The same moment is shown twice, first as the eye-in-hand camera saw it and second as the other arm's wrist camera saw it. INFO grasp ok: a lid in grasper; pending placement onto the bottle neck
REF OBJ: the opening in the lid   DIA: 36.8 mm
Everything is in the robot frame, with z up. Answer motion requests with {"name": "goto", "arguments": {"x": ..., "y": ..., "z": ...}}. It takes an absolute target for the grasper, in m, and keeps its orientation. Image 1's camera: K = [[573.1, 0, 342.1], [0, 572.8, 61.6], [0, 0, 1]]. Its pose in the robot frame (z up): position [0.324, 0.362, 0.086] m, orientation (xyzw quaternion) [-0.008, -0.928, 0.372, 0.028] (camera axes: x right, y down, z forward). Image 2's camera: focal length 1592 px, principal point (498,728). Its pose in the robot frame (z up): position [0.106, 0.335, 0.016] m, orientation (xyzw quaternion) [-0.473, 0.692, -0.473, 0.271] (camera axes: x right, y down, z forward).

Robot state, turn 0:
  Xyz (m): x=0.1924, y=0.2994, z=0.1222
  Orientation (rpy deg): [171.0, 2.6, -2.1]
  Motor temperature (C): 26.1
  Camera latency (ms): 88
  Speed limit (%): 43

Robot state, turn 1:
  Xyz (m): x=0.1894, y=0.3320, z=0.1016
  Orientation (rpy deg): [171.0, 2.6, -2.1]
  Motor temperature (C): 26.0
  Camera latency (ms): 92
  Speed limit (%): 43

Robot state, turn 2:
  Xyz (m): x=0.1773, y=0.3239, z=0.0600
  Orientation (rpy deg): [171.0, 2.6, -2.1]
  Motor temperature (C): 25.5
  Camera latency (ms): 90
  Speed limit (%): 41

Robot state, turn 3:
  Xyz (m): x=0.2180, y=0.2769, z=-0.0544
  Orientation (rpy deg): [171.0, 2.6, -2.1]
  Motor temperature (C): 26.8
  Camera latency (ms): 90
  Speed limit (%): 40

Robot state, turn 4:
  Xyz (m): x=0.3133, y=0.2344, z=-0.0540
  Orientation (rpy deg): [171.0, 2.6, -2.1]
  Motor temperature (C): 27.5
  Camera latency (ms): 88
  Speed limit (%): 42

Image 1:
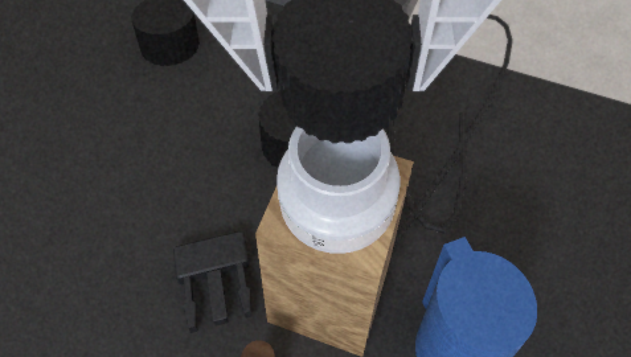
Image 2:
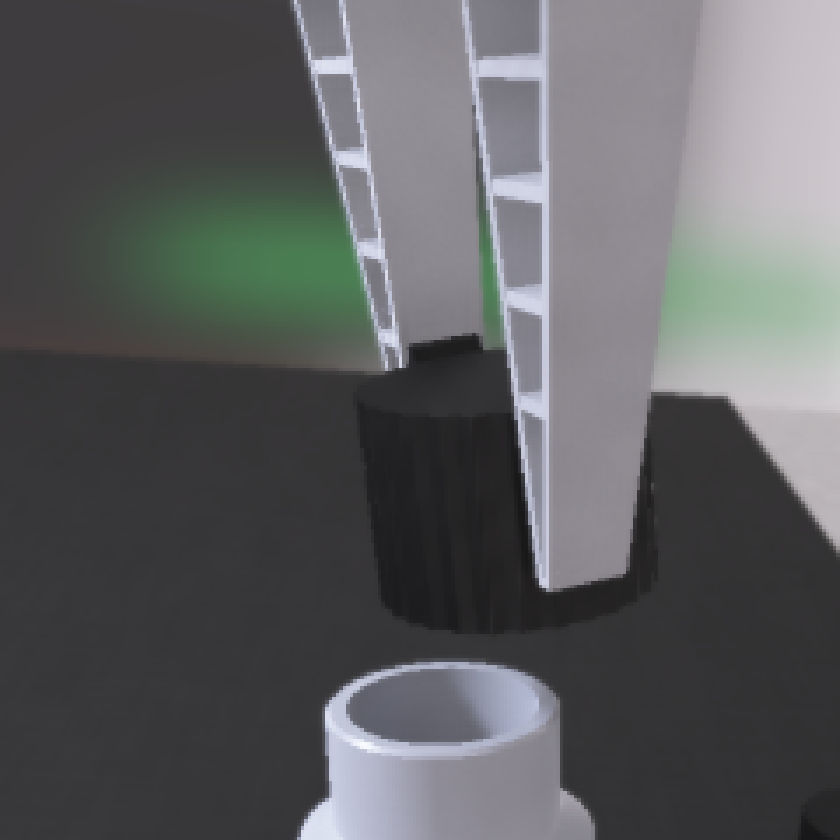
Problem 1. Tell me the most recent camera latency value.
88 ms
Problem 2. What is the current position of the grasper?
x=0.3133, y=0.2344, z=-0.0540
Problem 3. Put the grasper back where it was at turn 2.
{"name": "goto", "arguments": {"x": 0.1773, "y": 0.3239, "z": 0.0600}}
